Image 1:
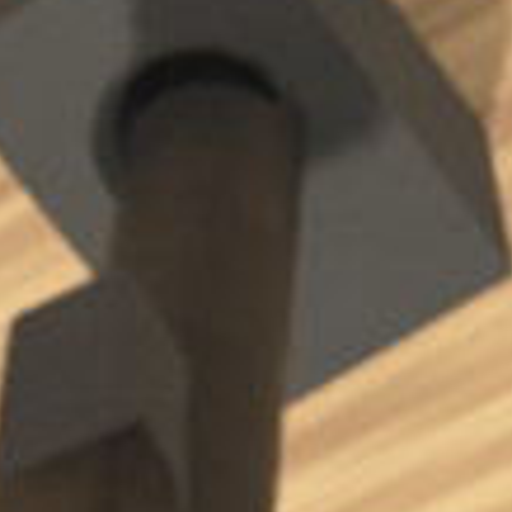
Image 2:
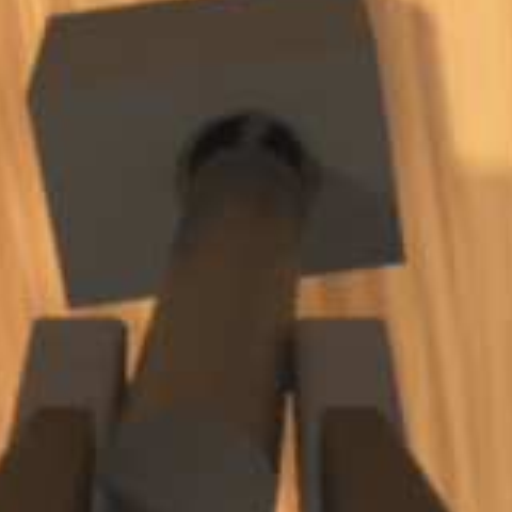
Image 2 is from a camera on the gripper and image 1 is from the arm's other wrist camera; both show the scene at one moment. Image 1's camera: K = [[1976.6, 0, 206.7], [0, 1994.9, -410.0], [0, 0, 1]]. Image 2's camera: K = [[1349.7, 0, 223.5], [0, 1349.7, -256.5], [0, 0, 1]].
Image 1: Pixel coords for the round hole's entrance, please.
(199, 140)

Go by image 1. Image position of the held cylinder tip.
(215, 155)

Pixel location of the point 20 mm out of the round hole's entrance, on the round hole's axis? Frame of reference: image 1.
(187, 302)

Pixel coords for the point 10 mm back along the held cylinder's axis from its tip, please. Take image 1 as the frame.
(202, 252)

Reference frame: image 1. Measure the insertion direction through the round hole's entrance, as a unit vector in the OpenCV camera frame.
[0.04, -0.26, 0.97]

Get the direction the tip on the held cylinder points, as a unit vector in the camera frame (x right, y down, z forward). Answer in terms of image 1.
[0.10, -0.41, 0.91]

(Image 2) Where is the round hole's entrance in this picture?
(247, 177)

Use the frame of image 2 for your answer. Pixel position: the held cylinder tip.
(247, 203)

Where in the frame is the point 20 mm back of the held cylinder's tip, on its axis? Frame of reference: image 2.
(229, 293)

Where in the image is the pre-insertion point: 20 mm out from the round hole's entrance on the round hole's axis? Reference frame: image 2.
(252, 286)

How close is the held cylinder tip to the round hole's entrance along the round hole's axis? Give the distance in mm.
3.0 mm

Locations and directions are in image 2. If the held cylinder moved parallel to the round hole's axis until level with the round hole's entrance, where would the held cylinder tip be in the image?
(246, 188)

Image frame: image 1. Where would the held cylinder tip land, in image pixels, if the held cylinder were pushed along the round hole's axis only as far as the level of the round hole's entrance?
(216, 134)

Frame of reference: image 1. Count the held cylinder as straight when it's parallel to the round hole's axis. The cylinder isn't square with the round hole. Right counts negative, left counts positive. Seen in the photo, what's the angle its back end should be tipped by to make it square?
-3°

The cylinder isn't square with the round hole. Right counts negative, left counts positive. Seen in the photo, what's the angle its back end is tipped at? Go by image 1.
3°

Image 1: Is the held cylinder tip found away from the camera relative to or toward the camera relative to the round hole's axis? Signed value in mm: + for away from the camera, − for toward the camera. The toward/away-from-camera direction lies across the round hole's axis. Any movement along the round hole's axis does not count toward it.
-0.6

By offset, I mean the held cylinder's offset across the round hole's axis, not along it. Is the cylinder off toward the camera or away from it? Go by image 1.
toward

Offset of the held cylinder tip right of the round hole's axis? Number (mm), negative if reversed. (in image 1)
+1.2

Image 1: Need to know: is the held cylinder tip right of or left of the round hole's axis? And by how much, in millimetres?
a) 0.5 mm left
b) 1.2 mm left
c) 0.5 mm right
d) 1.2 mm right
d

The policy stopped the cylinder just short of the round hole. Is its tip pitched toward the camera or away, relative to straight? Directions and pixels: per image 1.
Its tip is pitched toward the camera.

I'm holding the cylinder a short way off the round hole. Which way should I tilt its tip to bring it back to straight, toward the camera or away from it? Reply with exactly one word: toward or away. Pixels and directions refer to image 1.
away

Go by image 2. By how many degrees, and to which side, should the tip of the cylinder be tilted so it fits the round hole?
6° to the left

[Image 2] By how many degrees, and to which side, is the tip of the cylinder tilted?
6° to the right
